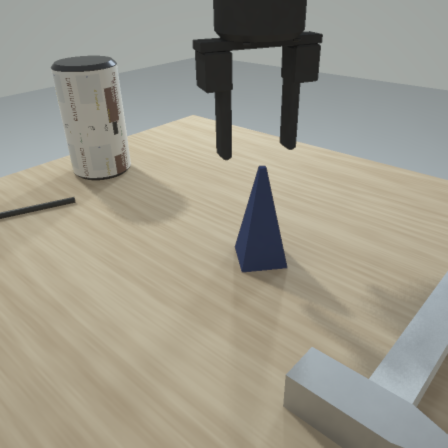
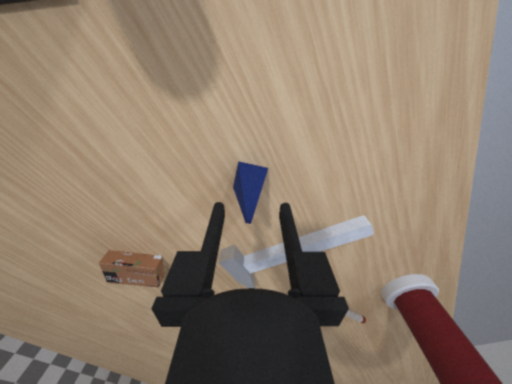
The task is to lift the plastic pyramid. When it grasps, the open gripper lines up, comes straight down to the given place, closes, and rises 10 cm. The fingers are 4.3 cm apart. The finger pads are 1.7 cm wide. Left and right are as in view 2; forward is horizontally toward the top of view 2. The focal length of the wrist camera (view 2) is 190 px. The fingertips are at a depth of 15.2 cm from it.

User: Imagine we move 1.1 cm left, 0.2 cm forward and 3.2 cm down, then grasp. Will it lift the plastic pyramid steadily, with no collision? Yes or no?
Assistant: No

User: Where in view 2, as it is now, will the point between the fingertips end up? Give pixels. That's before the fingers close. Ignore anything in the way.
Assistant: (240, 186)

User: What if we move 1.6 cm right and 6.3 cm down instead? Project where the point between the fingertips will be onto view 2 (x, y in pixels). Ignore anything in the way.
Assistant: (267, 172)

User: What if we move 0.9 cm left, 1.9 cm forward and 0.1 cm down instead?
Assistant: (239, 188)
